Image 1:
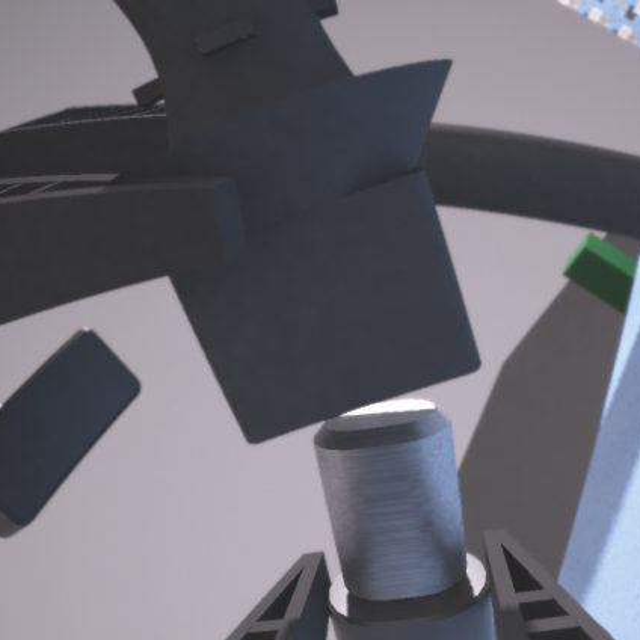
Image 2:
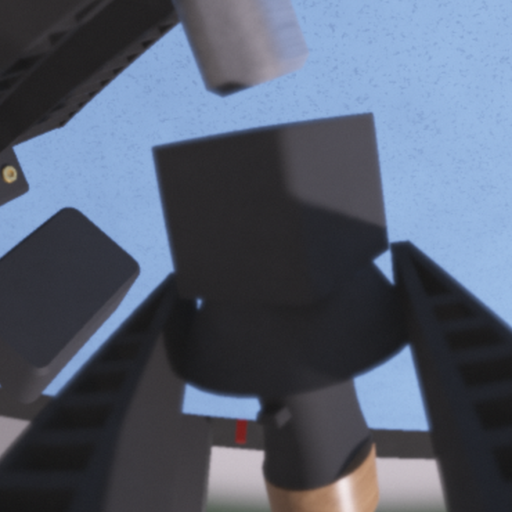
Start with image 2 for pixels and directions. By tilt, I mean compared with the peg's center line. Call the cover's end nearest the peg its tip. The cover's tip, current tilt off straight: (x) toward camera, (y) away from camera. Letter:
y
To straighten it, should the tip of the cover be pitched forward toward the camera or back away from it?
The tip should be pitched forward toward the camera.
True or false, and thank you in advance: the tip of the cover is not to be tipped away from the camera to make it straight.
True
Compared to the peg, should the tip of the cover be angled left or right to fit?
Left.
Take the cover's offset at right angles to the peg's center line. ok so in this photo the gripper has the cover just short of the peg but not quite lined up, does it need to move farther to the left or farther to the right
farther to the right
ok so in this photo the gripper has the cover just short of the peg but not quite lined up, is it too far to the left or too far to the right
too far to the left
